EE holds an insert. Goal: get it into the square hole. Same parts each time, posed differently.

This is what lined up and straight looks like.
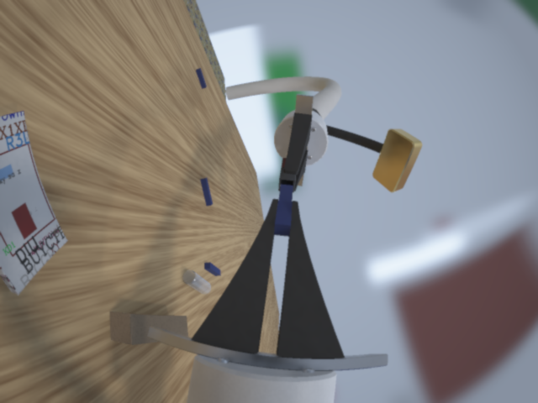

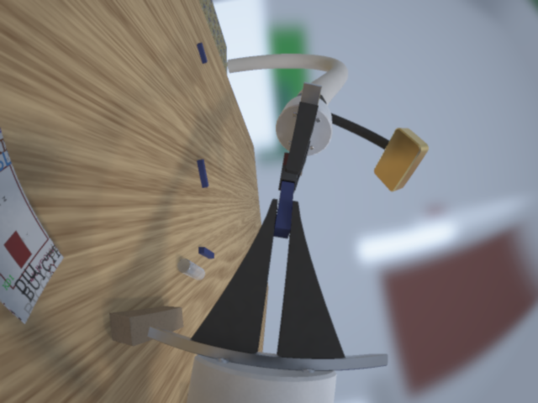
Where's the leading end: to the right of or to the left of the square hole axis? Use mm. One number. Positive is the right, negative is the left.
0
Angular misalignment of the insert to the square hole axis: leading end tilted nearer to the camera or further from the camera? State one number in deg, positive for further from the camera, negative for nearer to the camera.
0
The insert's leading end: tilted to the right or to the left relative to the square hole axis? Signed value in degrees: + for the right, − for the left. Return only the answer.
0
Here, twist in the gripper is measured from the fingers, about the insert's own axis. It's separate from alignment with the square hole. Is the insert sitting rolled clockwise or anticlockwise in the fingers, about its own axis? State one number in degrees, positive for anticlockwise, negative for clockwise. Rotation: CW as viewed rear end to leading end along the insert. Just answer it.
-5
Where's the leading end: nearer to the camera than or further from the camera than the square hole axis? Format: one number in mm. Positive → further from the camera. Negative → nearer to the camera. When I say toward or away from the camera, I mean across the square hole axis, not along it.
0
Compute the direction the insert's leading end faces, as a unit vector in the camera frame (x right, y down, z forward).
[0.13, -0.67, 0.73]
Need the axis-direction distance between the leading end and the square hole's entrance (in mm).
1 mm

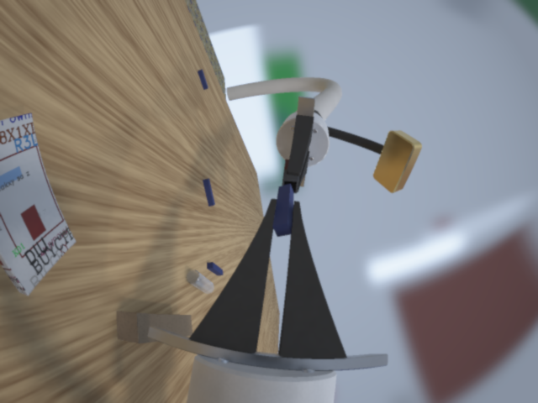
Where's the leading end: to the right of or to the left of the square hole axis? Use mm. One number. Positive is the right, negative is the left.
-2
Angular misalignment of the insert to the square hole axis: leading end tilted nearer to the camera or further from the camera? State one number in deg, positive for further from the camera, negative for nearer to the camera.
0
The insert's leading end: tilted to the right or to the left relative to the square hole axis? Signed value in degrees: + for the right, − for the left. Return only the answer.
0
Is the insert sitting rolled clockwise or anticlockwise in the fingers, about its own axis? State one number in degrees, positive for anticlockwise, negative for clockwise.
22
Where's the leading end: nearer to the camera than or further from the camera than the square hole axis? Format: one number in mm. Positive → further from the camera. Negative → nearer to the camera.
-2
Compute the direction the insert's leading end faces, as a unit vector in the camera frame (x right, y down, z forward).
[0.11, -0.57, 0.81]
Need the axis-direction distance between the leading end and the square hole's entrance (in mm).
9 mm

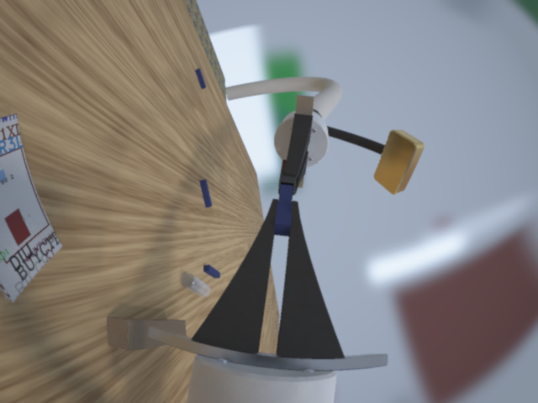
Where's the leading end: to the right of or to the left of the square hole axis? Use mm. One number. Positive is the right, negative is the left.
0
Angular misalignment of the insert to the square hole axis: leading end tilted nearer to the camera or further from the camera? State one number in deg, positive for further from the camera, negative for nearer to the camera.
0
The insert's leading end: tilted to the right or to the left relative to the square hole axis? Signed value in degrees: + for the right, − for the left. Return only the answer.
0
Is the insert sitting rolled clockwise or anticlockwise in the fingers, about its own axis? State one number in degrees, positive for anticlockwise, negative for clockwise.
0
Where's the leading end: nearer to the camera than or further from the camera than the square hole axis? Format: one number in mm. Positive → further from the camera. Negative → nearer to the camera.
0
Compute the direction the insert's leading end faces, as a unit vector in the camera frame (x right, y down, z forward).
[0.11, -0.57, 0.81]
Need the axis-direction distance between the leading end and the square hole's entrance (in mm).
2 mm

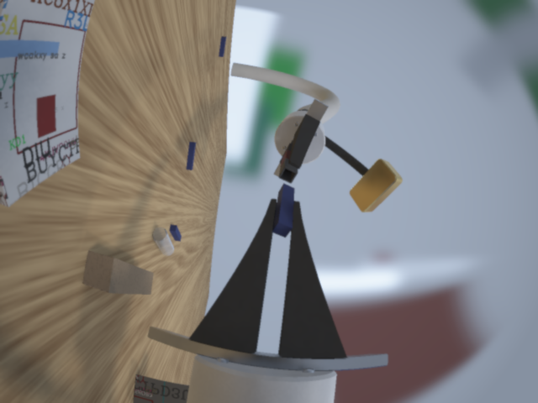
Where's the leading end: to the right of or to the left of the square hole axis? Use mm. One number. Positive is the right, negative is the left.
0
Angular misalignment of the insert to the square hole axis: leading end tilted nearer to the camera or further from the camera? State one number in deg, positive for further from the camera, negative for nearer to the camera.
0
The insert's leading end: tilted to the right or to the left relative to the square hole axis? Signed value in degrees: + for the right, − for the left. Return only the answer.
0
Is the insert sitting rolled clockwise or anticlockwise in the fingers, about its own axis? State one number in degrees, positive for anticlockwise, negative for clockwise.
-22
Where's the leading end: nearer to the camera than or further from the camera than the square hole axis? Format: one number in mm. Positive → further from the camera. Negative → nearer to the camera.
0
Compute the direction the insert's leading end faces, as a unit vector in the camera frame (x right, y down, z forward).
[0.11, -0.57, 0.81]
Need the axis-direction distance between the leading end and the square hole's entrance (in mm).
22 mm

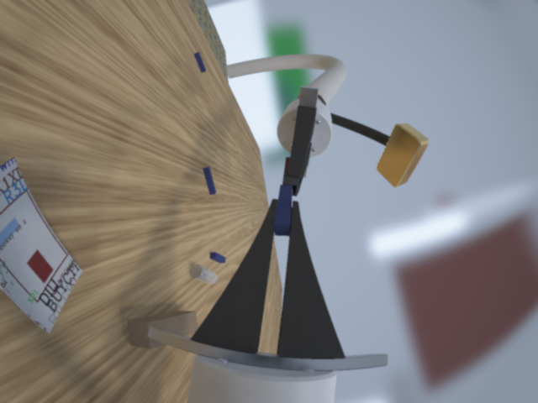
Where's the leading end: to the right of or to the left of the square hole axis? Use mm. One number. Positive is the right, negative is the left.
-2
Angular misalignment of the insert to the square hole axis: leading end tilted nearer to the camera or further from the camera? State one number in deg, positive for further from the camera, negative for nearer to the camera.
8
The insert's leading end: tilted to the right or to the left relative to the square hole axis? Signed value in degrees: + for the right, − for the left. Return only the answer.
0
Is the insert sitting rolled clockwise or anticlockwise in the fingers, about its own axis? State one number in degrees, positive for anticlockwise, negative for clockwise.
5
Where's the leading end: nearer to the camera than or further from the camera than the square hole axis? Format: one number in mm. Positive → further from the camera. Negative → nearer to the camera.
-3
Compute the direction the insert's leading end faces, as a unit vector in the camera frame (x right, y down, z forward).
[0.11, -0.57, 0.81]
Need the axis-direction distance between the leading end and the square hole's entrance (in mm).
5 mm

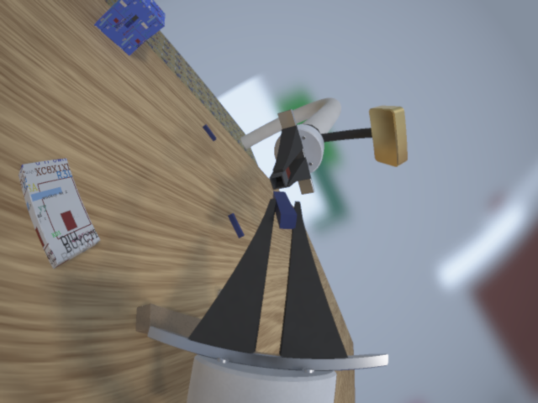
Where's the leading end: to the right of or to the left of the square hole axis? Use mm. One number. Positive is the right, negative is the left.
5
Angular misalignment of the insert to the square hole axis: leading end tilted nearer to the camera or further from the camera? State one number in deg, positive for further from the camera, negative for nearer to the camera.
11
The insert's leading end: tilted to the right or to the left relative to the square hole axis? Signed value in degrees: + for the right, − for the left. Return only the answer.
-12
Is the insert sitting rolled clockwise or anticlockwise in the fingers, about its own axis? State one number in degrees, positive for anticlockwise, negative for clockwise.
0
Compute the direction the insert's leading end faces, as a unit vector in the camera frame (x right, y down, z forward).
[-0.09, -0.33, 0.94]
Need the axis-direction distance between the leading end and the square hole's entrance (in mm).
27 mm
